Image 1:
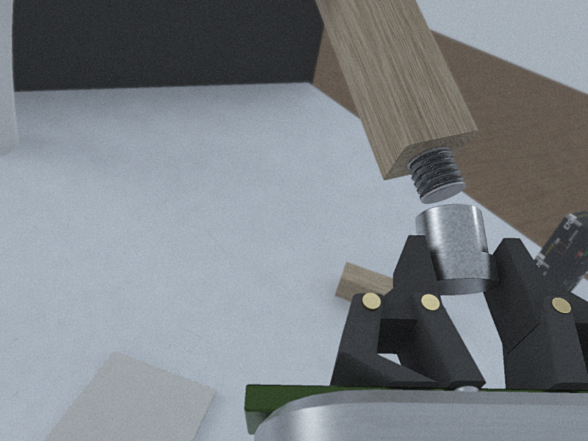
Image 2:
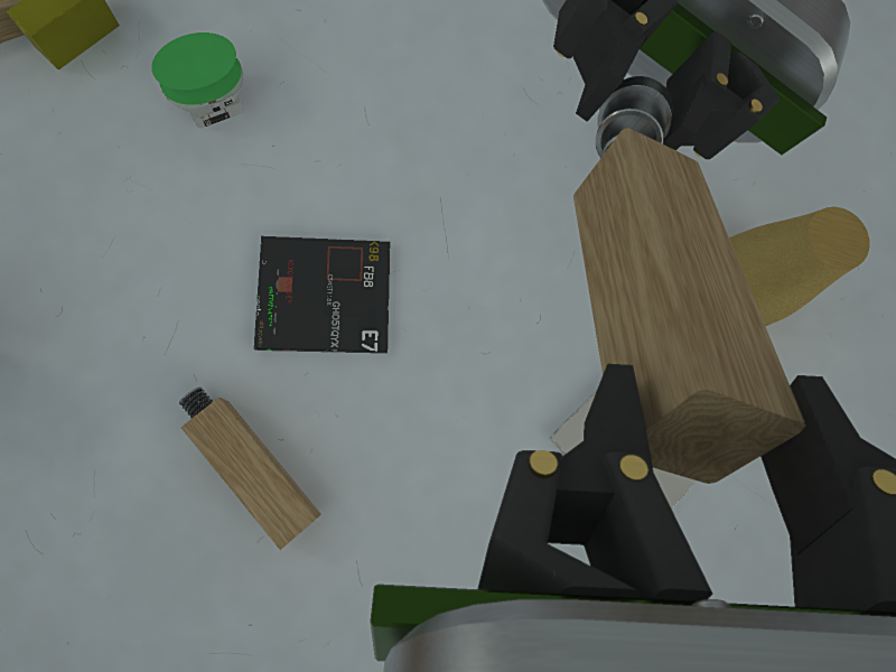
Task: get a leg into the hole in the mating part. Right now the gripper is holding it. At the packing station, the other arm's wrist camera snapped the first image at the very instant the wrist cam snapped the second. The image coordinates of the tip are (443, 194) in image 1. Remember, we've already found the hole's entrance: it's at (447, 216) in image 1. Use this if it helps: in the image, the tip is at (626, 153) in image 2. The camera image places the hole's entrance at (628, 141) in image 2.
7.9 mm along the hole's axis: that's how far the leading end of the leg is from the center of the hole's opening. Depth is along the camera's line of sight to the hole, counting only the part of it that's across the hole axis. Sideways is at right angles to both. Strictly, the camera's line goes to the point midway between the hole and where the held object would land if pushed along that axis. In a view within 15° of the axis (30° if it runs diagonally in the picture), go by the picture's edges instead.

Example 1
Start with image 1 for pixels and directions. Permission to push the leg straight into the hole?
No. Tilt the leg's tail end 14° right and 10° away from the camera, pivoting on its tip. Then push it straight in.
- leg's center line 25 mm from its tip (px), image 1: (417, 132)
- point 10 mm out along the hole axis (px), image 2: (624, 156)
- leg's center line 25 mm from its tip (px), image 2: (640, 202)
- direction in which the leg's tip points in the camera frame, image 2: [0.03, -0.75, 0.66]
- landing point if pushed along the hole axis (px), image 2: (629, 142)
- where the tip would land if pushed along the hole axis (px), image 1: (446, 216)
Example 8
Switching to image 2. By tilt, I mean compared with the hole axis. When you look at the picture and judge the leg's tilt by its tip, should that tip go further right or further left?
The tip should go further right.
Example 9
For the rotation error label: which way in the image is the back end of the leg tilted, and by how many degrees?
Right, 16°
